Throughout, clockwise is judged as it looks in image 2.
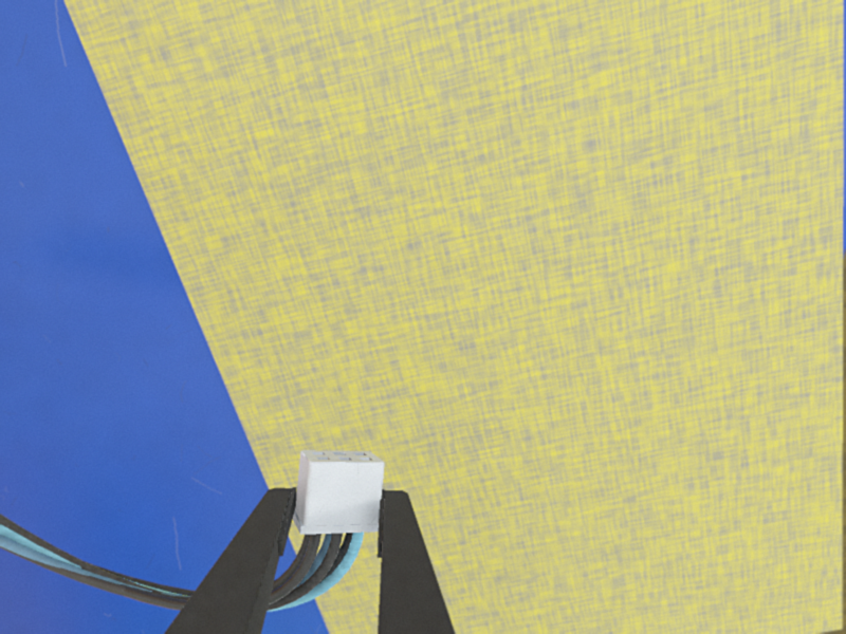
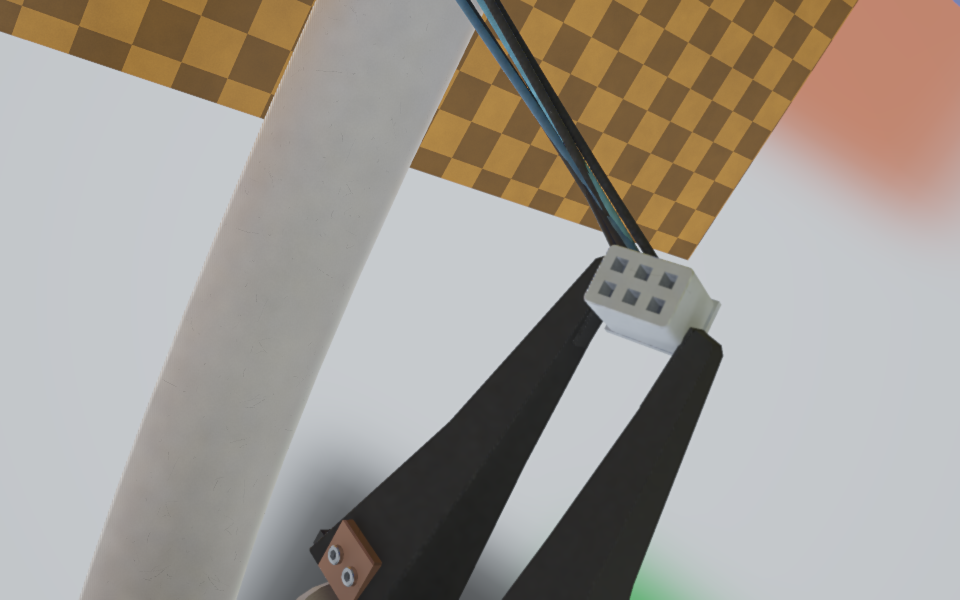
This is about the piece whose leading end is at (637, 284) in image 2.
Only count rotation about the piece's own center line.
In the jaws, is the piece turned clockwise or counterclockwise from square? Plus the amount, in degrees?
counterclockwise, 20°

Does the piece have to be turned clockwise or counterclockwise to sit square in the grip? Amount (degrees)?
clockwise, 20°
